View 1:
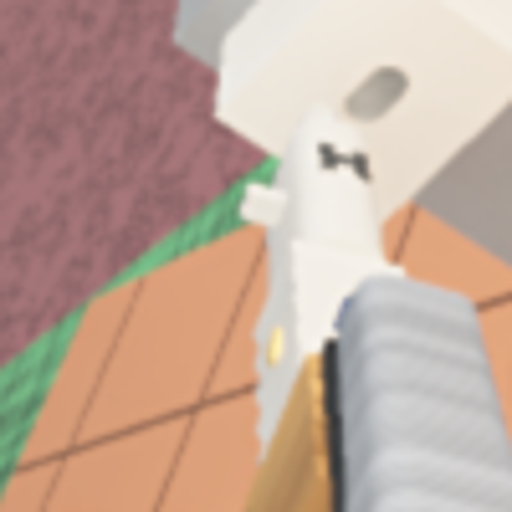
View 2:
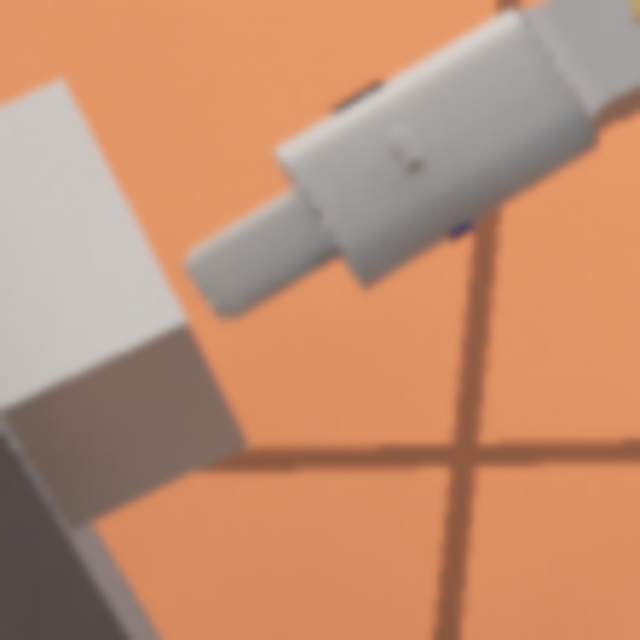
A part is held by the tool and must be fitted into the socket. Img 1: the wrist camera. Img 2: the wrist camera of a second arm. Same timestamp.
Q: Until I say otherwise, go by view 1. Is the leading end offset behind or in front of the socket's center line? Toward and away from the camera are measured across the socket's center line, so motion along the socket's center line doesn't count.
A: Behind
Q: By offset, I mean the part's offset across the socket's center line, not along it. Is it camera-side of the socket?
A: No.
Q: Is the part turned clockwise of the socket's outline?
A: No.
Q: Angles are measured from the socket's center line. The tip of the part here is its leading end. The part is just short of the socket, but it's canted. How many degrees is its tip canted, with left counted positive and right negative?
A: +3.7°
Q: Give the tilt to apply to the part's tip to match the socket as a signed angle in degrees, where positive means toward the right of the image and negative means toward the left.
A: +3.7°
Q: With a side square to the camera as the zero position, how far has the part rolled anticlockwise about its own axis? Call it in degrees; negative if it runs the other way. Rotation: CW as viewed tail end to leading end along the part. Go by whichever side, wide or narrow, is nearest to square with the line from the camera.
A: -23.3
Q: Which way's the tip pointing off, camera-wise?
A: Away from the camera.
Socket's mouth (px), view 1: (377, 94)
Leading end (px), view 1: (312, 126)
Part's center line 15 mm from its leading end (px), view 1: (322, 230)
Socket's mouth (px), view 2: (157, 264)
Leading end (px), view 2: (200, 292)
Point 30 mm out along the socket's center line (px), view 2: (621, 47)
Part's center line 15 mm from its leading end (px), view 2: (424, 157)
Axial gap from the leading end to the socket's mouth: 1 mm
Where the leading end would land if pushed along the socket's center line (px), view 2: (178, 303)
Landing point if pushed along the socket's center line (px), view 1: (313, 116)
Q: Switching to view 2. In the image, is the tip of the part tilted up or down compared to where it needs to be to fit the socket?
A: down
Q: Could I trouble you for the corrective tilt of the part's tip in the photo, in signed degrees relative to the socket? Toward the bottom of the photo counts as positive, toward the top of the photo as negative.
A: -6.2°
